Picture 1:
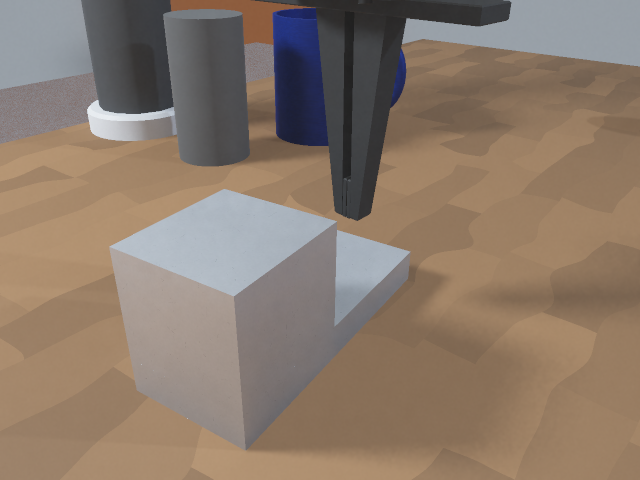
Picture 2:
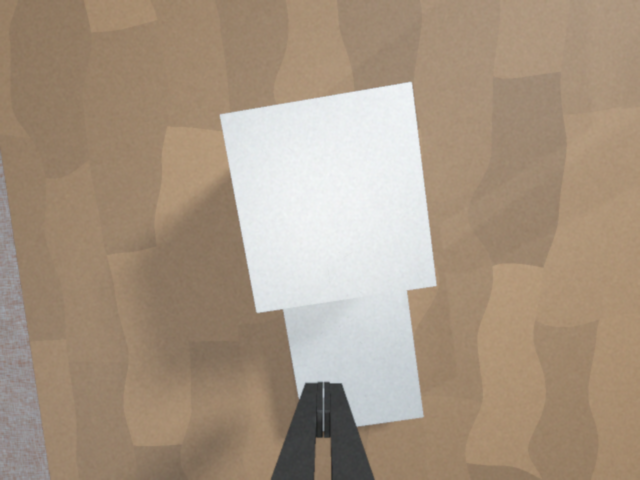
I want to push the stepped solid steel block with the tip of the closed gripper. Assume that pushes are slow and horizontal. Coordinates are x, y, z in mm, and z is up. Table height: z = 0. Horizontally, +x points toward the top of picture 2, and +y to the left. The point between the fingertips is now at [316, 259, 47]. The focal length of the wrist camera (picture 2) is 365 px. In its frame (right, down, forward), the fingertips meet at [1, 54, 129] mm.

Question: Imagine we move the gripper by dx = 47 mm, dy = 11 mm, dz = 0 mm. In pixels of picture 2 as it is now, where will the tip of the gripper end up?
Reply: [291, 261]

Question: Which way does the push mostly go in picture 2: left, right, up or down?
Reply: up

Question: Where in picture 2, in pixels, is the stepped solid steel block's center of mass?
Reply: [335, 239]

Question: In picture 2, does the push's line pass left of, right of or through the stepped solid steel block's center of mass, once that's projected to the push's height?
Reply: Left of it

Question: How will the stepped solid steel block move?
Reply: It slides, and turns clockwise by about 10° (seen from above).
